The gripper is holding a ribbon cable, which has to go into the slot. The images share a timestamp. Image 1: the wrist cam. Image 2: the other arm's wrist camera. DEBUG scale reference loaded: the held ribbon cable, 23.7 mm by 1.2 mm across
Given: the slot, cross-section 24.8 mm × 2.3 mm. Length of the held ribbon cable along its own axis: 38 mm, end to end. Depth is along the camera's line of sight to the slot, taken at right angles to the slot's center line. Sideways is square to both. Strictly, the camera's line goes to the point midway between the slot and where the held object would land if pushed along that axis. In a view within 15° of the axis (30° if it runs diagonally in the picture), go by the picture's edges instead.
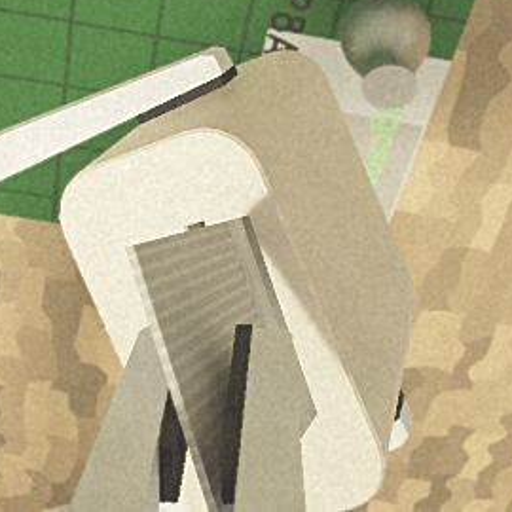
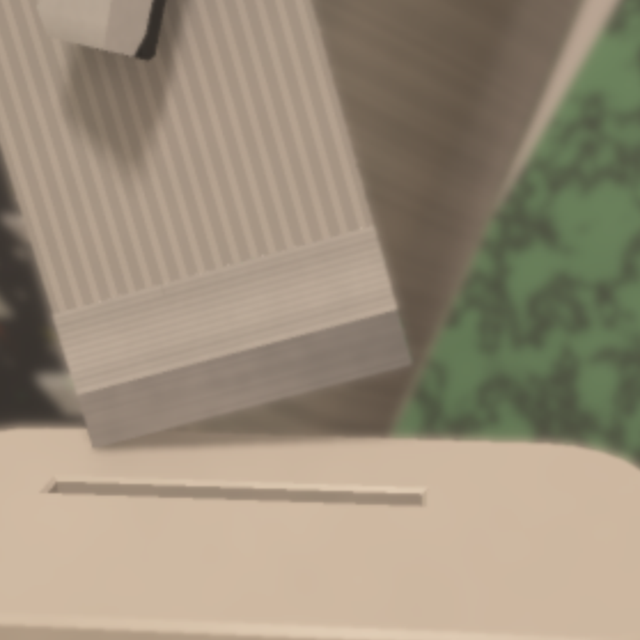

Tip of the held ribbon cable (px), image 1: (277, 313)
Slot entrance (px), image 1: (234, 315)
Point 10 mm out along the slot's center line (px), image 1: (210, 358)
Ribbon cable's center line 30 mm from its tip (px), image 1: (205, 369)
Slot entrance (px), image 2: (234, 490)
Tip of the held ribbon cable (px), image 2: (251, 405)
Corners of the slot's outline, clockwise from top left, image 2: (56, 477), (422, 489), (421, 504), (45, 491)
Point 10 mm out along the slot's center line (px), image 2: (230, 345)
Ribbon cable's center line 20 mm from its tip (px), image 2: (170, 131)
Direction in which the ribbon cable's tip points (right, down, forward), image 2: [0.27, 0.96, 0.10]
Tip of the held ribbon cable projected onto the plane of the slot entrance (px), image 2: (252, 451)
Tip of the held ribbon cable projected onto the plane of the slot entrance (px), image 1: (284, 300)
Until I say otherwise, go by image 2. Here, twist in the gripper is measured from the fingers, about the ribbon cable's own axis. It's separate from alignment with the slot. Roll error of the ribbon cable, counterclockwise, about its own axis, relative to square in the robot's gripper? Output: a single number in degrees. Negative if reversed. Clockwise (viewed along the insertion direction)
22
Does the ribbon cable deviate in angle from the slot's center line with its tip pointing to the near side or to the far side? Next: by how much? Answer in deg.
Near side, 11°
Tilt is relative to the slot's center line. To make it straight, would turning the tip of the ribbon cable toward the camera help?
No
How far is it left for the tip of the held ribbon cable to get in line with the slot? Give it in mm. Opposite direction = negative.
1.3
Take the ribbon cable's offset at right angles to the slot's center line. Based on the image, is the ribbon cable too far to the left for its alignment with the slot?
No
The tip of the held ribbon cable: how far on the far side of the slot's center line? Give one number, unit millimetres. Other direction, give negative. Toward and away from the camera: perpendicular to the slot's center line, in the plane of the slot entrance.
6.6
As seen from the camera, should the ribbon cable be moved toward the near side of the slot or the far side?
near
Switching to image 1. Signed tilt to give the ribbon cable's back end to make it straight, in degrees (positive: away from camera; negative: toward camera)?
+16°
